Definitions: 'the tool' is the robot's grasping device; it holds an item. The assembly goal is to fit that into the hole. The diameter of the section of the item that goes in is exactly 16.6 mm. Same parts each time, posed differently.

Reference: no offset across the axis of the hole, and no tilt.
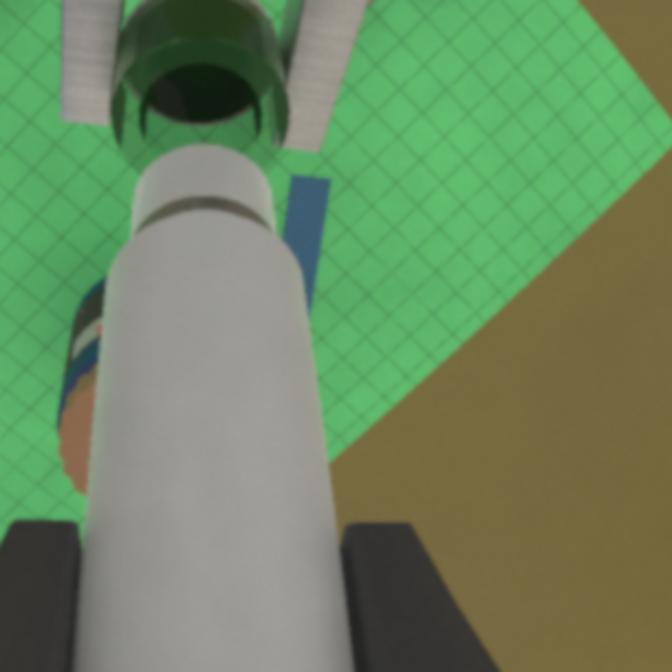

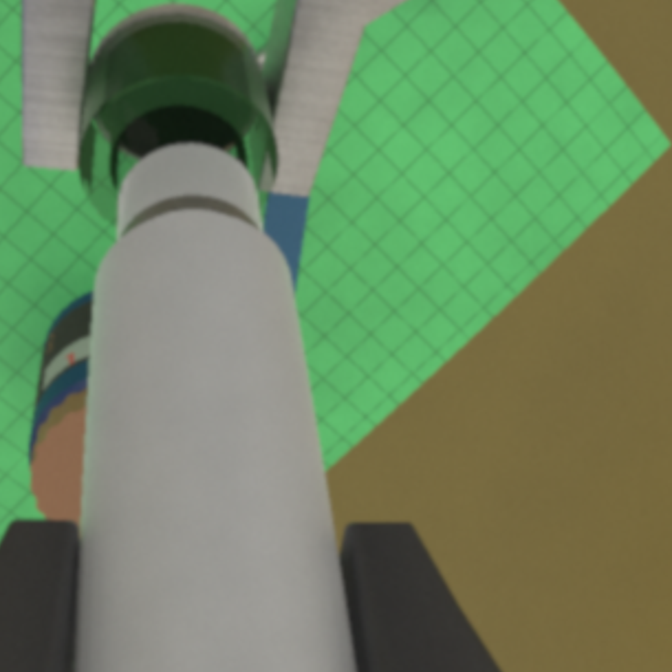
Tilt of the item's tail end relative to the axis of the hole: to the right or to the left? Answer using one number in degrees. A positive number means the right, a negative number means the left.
0

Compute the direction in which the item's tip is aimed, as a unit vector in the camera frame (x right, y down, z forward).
[-0.03, -0.66, 0.75]

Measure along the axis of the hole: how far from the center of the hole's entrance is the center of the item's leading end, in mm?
4.6 mm

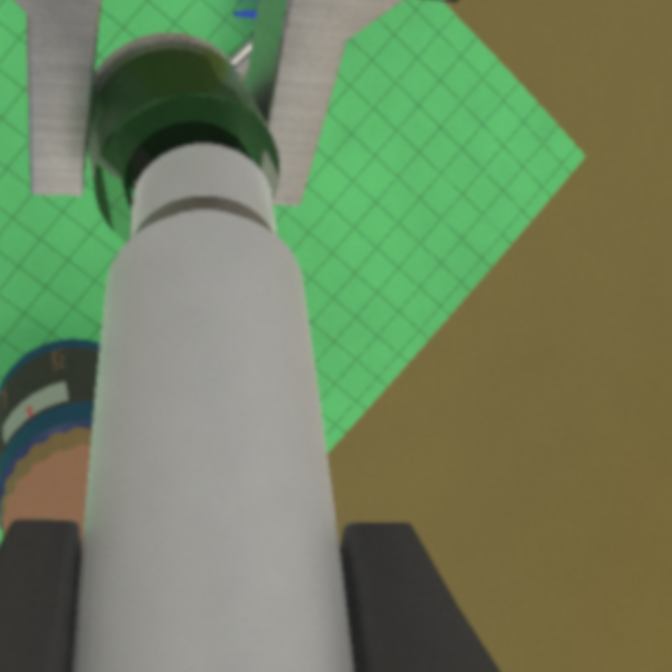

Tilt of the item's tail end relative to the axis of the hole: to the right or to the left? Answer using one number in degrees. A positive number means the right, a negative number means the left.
-10

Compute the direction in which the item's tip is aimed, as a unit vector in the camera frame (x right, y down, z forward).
[0.00, -0.65, 0.76]

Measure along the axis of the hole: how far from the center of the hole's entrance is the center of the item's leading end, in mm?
10.7 mm

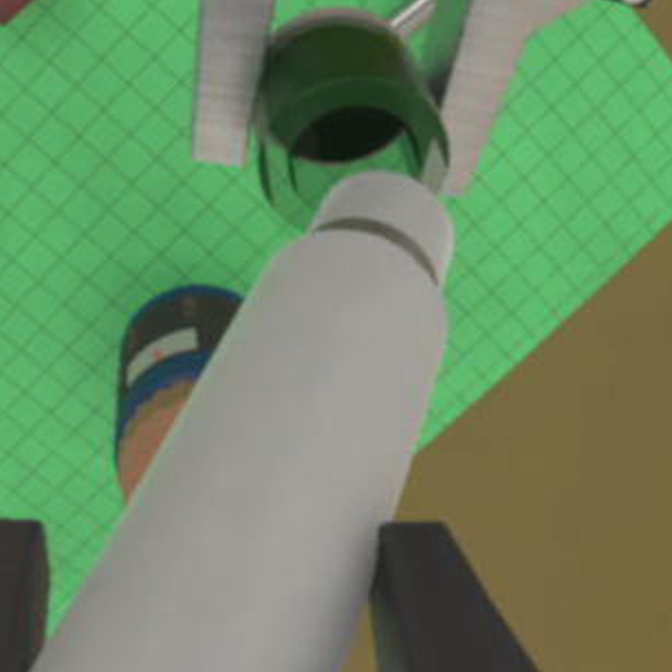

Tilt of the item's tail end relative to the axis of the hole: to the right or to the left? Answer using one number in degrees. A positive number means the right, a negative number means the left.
-20

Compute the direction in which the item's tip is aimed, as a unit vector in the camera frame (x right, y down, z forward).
[0.36, -0.59, 0.72]

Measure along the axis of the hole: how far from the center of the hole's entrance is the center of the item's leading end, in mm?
10.6 mm

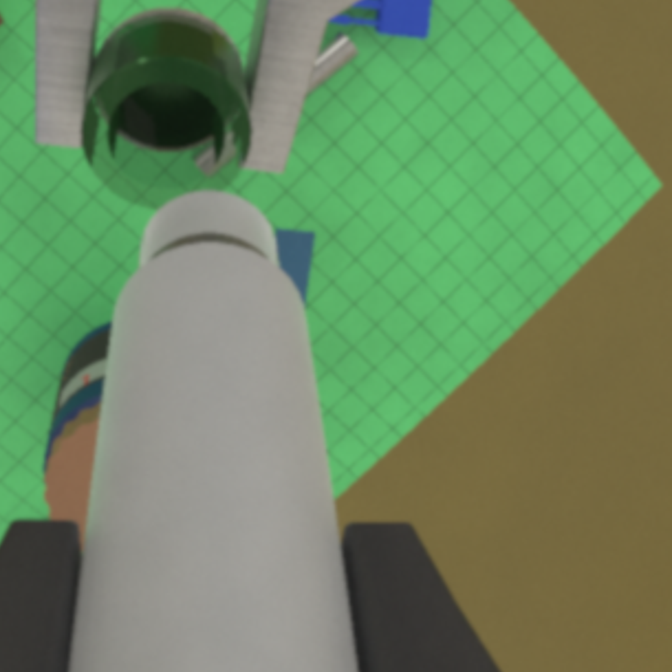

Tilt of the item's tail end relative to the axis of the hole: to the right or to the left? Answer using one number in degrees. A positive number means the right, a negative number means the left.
-1

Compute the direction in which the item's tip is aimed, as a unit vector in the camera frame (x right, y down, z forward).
[0.01, -0.55, 0.83]

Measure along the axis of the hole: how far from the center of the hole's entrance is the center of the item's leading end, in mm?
26.1 mm

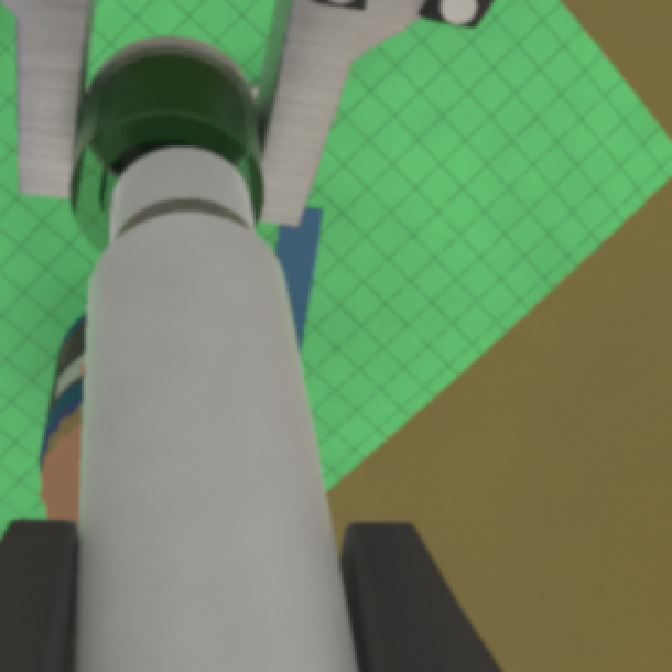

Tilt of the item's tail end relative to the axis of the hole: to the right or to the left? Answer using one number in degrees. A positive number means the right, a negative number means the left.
+3

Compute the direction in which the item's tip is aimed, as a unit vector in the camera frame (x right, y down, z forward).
[-0.05, -0.65, 0.76]

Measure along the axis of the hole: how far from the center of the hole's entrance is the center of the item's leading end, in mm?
5.1 mm

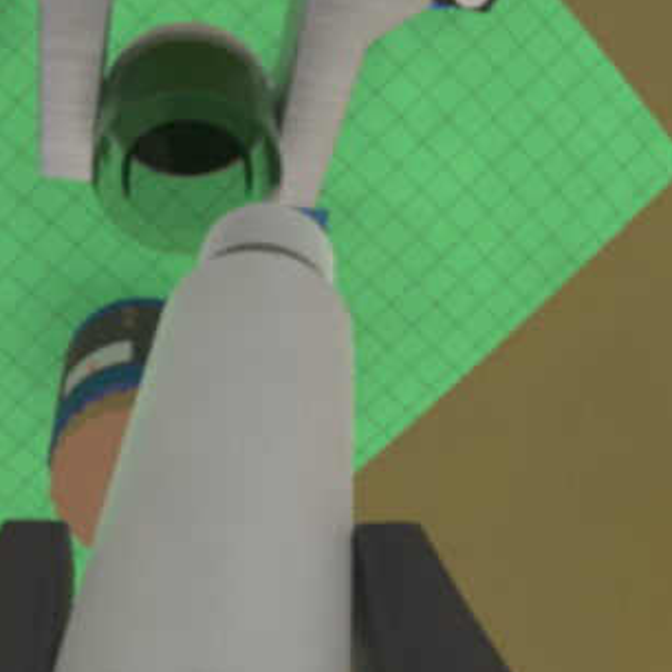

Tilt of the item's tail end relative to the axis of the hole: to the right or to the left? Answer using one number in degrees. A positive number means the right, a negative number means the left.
-7

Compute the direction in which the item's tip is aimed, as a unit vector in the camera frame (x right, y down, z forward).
[0.13, -0.53, 0.84]

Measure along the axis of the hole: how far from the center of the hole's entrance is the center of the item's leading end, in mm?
9.9 mm
